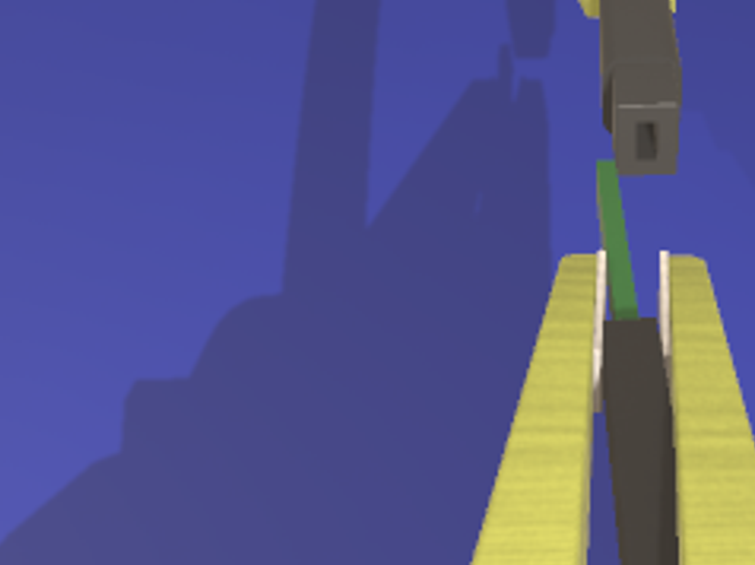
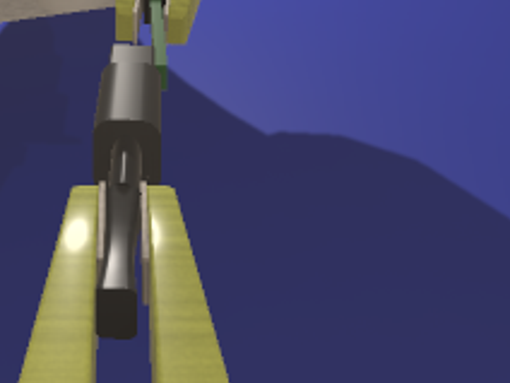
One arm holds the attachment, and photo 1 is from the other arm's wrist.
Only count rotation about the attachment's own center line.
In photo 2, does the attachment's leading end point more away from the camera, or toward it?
away
